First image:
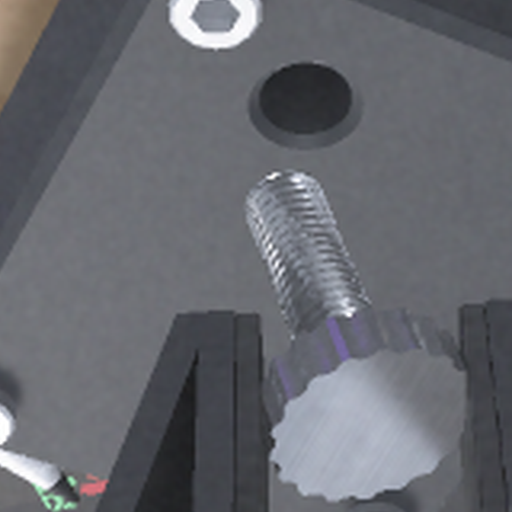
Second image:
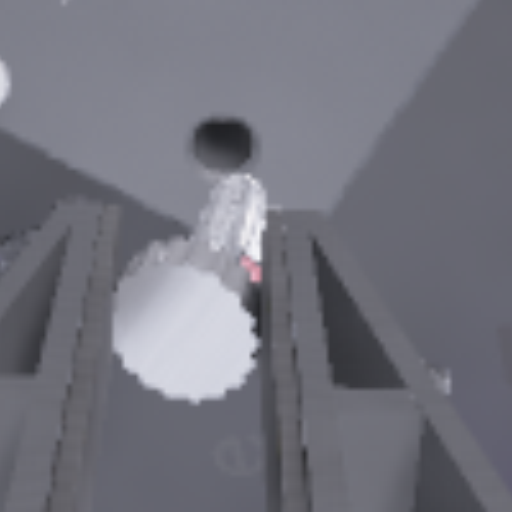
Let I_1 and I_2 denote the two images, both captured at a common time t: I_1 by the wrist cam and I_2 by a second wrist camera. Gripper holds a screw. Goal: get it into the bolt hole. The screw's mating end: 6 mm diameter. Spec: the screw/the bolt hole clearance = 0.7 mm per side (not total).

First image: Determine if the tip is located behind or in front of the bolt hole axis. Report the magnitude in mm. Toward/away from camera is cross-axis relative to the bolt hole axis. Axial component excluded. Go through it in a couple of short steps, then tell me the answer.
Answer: The first image: tip at (282, 198), bolt hole at (306, 106)
The second image: tip at (240, 196), bolt hole at (222, 148)
Let g be the gap along the axis, d the offset away from the first image's camera, and s the offset to the right in the first image
s ≈ -2.0 mm
In the first image it looks 6.8 mm out along the axis: 0.65 g + 0.76 d + 0.01 s = 6.8
In the second image it looks 5.1 mm out along the axis: 0.48 g - 0.87 d - 0.06 s = 5.1
Solving: g = 10.4 mm, d = 0.0 mm
Final answer: 0.0 mm
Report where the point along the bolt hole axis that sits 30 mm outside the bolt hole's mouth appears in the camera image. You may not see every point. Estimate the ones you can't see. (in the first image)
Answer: (314, 393)
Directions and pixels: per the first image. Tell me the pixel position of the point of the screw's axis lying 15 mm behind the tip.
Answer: (338, 337)
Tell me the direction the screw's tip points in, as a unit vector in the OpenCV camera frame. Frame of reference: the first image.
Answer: [-0.30, -0.63, 0.72]
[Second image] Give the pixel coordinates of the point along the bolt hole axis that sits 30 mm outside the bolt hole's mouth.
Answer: (223, 309)
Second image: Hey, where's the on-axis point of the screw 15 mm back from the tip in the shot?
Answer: (205, 276)
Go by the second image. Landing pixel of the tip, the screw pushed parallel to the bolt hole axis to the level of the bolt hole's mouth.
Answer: (239, 149)
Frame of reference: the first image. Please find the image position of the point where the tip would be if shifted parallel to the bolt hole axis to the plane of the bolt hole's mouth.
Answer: (280, 107)
